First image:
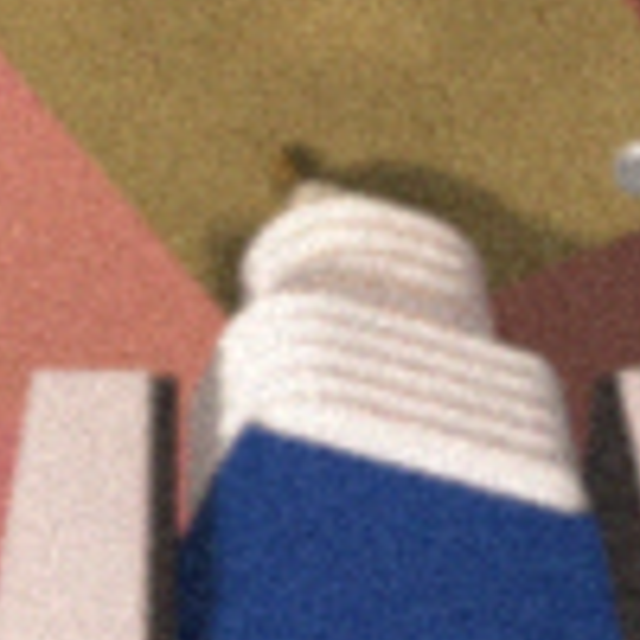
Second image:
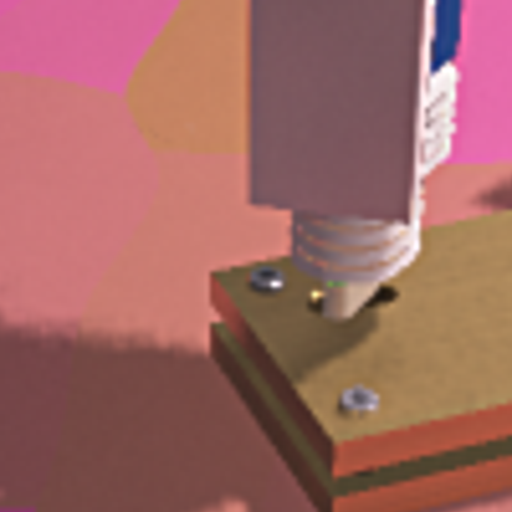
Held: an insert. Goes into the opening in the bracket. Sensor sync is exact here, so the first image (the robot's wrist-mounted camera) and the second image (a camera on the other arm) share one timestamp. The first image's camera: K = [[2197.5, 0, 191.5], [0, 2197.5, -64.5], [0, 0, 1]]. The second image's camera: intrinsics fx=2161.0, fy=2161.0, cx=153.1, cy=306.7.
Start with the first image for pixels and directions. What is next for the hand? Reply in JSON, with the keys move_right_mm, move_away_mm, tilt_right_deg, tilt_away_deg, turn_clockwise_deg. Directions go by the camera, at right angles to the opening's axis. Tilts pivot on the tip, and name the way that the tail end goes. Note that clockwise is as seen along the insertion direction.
{"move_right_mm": -2.2, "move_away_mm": 0.0, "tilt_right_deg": -1, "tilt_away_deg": 1, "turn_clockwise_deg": 36}
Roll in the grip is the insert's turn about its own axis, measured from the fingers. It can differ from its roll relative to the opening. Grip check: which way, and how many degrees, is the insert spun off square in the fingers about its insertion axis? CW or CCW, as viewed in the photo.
CW 21°
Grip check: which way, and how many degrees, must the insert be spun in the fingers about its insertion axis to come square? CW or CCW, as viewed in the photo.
CCW 21°
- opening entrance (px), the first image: [325, 203]
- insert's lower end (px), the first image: [355, 211]
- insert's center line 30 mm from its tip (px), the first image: [385, 522]
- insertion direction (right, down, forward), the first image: [0.02, -0.55, 0.83]
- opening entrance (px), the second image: [352, 298]
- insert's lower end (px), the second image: [351, 300]
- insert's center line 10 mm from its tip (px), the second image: [355, 233]
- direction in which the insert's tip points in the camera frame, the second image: [0.01, 0.82, 0.57]
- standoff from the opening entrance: 1 mm
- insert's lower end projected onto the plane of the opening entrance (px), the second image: [351, 307]
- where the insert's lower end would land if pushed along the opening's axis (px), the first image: [355, 202]
